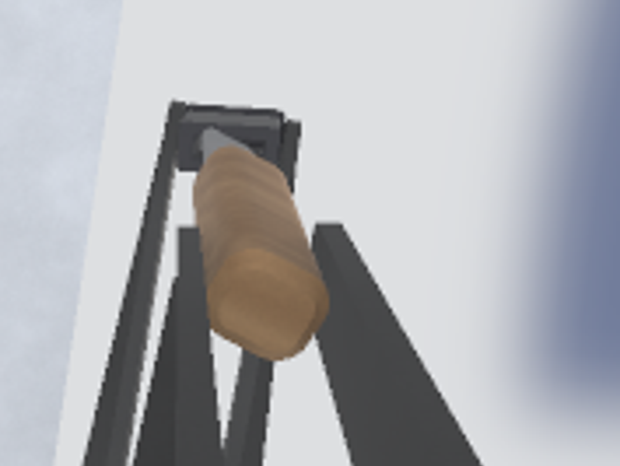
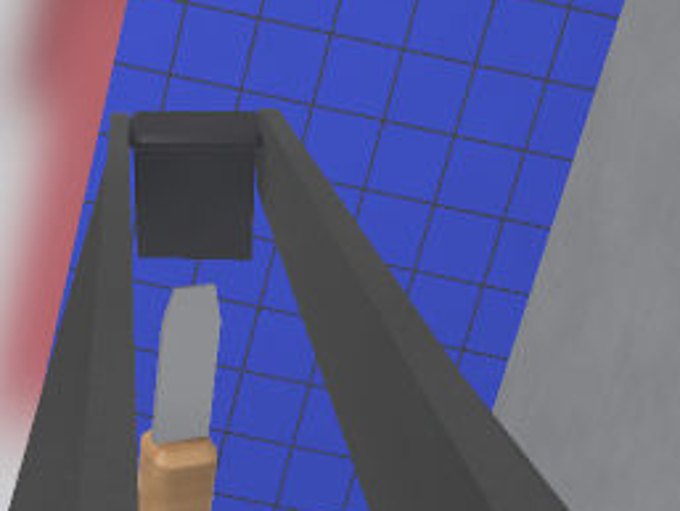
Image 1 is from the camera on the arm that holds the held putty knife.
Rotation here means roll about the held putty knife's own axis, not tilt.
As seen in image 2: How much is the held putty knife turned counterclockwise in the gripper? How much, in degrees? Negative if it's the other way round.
29.8
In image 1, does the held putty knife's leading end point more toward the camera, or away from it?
away
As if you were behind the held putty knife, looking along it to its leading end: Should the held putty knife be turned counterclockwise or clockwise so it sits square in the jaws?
counterclockwise
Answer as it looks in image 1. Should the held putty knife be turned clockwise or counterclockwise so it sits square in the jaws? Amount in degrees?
counterclockwise, 29.8°
